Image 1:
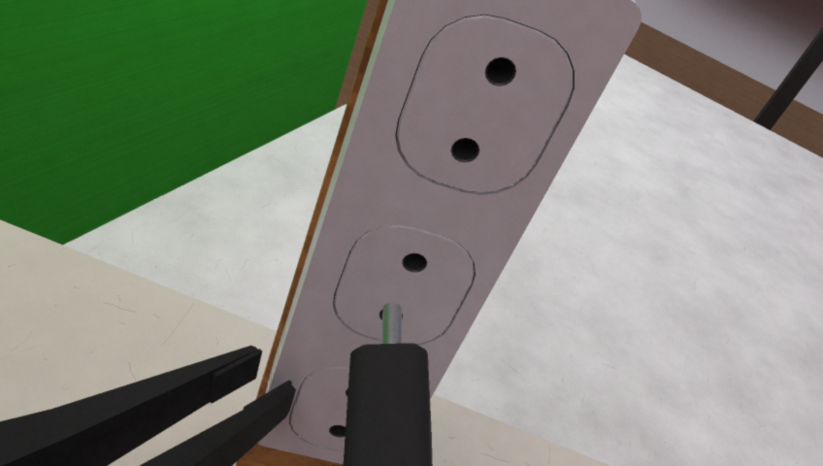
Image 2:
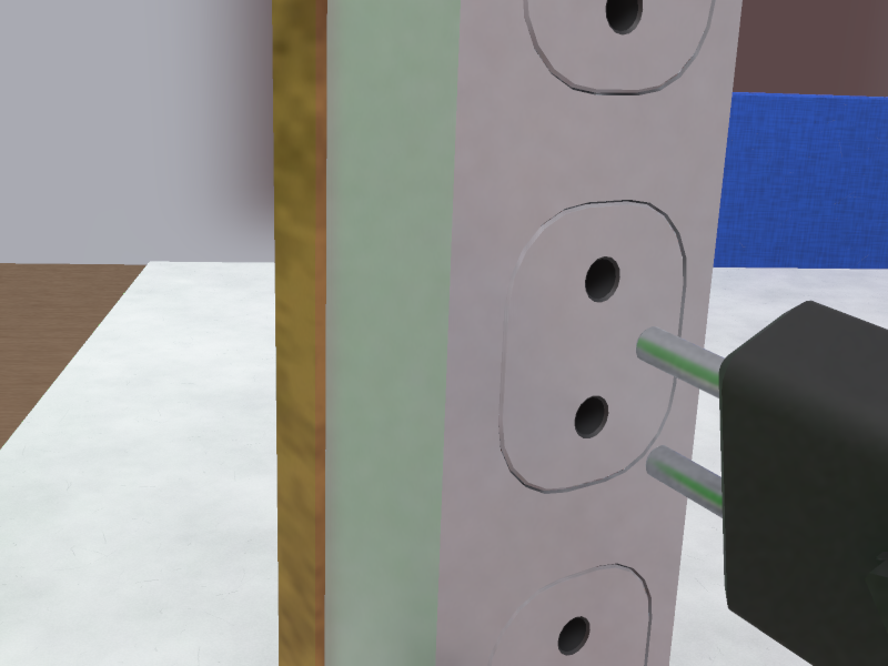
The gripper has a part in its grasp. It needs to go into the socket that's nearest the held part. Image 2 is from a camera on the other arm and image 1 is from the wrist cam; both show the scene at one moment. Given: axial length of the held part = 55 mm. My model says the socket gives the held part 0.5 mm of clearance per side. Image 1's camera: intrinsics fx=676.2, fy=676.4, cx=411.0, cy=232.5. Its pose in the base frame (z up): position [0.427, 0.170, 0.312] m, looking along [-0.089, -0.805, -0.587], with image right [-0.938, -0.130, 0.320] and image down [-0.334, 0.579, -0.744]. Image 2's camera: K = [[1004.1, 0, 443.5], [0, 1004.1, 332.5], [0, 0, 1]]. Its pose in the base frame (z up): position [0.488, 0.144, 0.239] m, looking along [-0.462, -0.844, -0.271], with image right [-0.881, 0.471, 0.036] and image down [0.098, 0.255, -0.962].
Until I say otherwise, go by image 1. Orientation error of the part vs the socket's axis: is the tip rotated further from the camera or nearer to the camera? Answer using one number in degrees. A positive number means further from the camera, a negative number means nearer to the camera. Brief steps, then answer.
If it were straight, the part would be seen about 46° from end-on
It's seen about 55° from end-on
Its tail end leans 55 - 46 = 9° further from the camera, so its tip points nearer to the camera
Answer: -9

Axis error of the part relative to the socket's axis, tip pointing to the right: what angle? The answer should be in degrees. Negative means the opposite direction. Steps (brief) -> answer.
Tip at (394, 330)
30 mm back along its center line: (393, 447)
If it were straight, that would be at (386, 435)
The difference has a component of 7.9 px to the right
At about 4.77 px/mm, that's 7.9 / 4.77 = 1.7 mm
Its tail end leans asin(1.7 / 30) = 3° that way, so its tip points to the left
Answer: -3

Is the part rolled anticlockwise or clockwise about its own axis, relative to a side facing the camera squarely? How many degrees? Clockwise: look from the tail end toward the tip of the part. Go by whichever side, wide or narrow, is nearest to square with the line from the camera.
4° anticlockwise

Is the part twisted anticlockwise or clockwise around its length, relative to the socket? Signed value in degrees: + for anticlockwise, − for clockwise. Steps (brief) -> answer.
Across its tip, its midline runs from (386, 330) to (403, 330)
Matched to the socket, that would run from (386, 329) to (402, 332)
So it's rolled about 21° anticlockwise
Answer: +21

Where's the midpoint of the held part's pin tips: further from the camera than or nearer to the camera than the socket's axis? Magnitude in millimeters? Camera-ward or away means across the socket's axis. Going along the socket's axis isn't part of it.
4.0 mm further

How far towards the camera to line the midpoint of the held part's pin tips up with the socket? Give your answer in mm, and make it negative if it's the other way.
+4.0
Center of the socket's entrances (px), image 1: (402, 290)
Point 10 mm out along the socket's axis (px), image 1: (400, 318)
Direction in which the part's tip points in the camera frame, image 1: [-0.01, -0.72, 0.69]
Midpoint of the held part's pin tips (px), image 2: (650, 402)
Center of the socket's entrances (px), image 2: (597, 349)
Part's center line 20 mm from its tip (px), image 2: (787, 475)
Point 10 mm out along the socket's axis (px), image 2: (651, 370)
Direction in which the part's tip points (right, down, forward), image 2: [-0.62, -0.35, 0.70]
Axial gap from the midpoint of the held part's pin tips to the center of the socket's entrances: 10.3 mm
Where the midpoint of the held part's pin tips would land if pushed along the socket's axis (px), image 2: (594, 379)
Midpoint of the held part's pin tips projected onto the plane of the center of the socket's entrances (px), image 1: (397, 301)

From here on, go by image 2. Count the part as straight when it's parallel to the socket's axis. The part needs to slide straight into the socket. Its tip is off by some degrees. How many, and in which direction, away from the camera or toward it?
8 degrees, toward the camera.

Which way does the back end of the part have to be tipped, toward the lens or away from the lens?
Toward the lens

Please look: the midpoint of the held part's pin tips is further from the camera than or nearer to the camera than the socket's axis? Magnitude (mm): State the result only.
1.6 mm further

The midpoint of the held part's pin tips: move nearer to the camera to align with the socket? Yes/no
Yes

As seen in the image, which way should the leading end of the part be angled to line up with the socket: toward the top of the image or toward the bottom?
bottom
